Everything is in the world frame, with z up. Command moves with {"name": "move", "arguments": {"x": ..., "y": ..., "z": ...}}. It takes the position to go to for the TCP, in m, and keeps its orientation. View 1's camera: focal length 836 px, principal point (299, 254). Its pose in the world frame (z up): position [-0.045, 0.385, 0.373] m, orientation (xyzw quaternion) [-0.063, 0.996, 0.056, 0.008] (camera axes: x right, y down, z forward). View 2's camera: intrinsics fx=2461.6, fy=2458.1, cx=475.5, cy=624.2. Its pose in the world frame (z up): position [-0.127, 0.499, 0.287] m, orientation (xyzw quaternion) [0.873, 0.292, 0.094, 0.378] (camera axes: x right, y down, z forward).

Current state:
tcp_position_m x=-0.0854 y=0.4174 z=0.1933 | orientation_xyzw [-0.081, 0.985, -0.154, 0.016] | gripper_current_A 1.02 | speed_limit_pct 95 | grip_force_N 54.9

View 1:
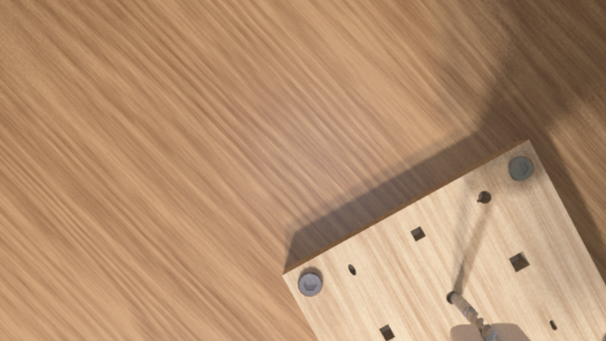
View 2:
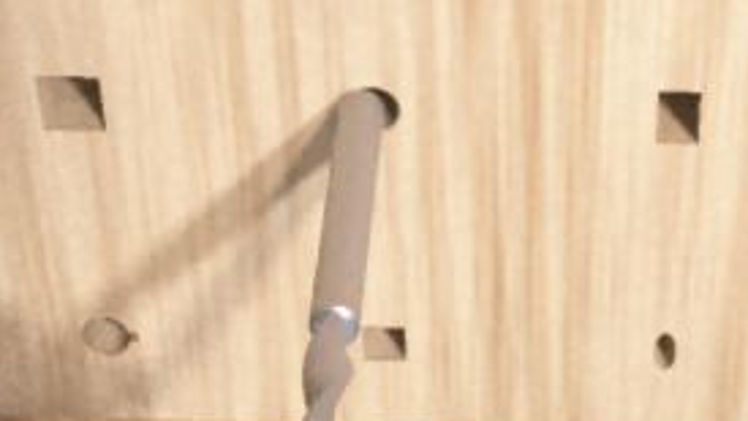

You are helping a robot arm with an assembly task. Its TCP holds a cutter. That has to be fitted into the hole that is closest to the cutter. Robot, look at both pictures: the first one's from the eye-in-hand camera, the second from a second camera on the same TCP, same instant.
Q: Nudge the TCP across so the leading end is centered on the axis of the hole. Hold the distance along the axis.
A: {"name": "move", "arguments": {"x": -0.0846, "y": 0.4175, "z": 0.1933}}

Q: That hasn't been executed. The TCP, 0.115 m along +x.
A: {"name": "move", "arguments": {"x": 0.0296, "y": 0.4174, "z": 0.1933}}
